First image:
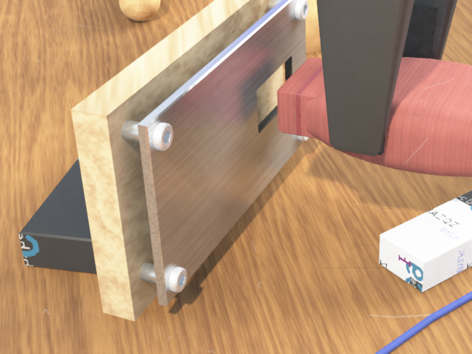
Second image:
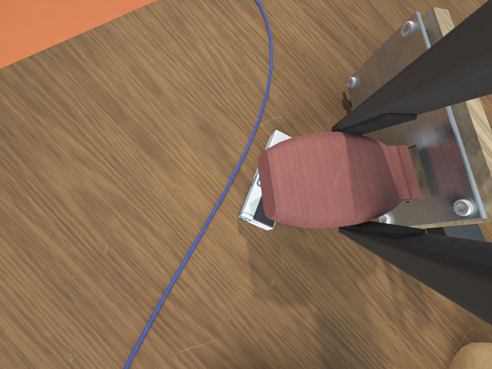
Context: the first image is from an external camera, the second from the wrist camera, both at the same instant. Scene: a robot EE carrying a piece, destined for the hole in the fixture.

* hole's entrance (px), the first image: [275, 93]
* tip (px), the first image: [293, 93]
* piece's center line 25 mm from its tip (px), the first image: [369, 105]
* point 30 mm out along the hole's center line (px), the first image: [365, 108]
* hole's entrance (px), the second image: [410, 174]
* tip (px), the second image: [403, 174]
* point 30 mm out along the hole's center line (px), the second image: [363, 177]
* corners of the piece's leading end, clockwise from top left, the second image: [387, 155], [408, 146], [422, 196], [398, 201]
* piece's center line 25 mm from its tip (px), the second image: [363, 177]
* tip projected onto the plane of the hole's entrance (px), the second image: [412, 174]
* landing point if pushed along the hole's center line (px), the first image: [275, 90]
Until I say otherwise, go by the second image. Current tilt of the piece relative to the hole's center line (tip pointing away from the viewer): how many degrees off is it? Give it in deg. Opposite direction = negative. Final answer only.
0
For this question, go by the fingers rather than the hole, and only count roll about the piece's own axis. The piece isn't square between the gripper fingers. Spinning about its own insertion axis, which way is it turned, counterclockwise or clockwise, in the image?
counterclockwise
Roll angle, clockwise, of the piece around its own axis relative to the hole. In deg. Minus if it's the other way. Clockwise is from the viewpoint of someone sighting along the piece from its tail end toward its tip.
0
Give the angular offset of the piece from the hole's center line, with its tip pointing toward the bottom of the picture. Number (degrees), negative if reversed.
0
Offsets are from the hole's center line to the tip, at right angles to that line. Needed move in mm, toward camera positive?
-1.1 mm
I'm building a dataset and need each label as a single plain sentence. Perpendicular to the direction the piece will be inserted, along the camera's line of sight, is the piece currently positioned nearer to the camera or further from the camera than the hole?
It is positioned nearer to the camera.
